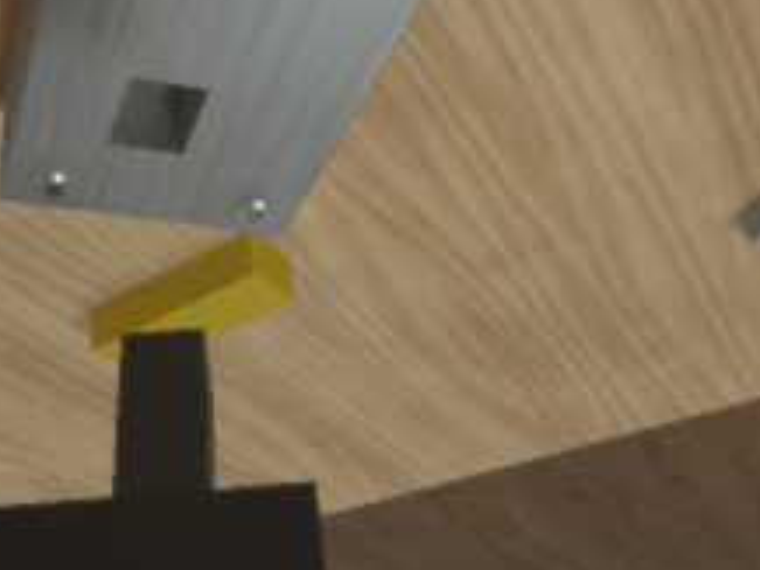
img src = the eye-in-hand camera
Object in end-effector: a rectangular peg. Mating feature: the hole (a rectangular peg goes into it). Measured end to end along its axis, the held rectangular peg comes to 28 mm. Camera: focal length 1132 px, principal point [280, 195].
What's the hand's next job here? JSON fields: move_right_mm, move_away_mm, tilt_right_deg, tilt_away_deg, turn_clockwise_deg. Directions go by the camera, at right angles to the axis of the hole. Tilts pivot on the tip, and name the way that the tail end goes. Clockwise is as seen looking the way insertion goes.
{"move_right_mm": -0.7, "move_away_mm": -1.1, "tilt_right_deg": 2, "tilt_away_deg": 14, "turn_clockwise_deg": 20}

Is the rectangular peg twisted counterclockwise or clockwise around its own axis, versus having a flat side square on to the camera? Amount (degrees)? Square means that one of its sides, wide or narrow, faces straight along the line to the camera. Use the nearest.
7° counterclockwise
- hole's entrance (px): [157, 117]
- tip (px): [169, 368]
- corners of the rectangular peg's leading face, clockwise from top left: [121, 333], [204, 327], [213, 400], [135, 406]
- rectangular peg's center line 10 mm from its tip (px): [167, 461]
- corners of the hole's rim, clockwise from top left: [130, 76], [210, 89], [182, 154], [107, 143]
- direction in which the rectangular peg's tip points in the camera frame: [-0.06, -0.64, 0.77]
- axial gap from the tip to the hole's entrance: 28 mm
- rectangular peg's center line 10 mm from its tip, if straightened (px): [171, 476]
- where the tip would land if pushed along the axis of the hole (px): [164, 123]
